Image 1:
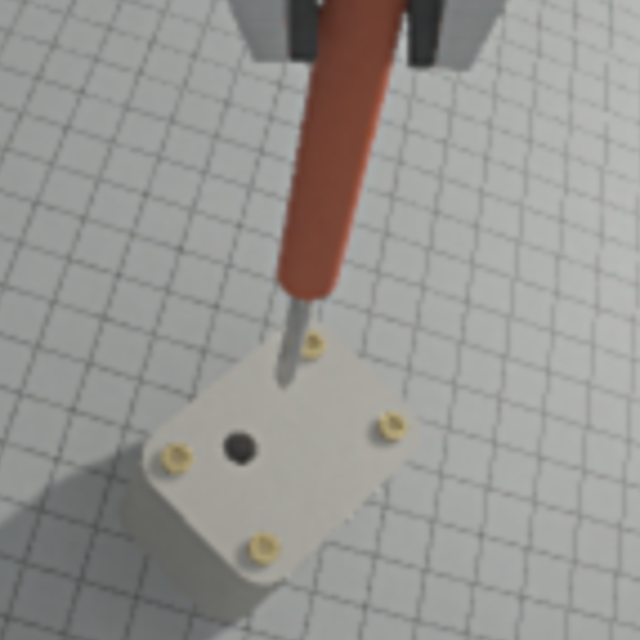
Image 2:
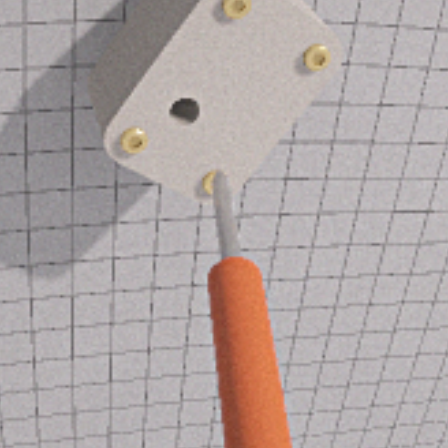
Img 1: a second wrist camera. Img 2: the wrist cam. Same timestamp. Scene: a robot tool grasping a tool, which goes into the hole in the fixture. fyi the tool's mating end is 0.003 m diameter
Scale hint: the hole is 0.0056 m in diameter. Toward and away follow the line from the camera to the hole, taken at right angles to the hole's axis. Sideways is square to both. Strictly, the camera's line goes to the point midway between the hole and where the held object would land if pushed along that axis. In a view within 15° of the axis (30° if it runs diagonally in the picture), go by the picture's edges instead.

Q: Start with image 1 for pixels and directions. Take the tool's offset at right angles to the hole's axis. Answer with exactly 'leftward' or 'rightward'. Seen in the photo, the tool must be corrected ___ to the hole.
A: leftward
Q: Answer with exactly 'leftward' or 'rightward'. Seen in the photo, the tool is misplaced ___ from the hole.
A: rightward
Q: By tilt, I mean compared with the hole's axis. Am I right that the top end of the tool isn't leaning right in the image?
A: Yes
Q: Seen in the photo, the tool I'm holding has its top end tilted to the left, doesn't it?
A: Yes
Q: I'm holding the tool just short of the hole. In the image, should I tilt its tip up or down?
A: Up
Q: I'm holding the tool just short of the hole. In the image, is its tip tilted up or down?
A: Down
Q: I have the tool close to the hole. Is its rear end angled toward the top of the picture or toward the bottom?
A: Top
